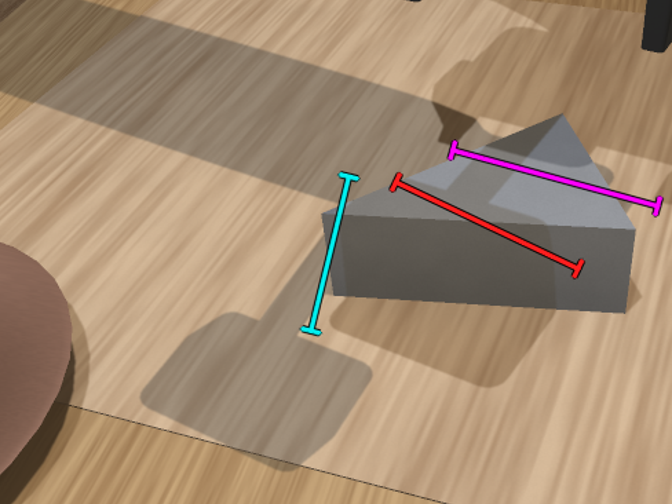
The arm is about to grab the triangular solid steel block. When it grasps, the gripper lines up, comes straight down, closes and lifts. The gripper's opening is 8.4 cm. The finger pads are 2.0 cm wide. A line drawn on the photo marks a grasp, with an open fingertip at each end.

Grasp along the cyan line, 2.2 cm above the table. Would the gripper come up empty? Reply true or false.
true
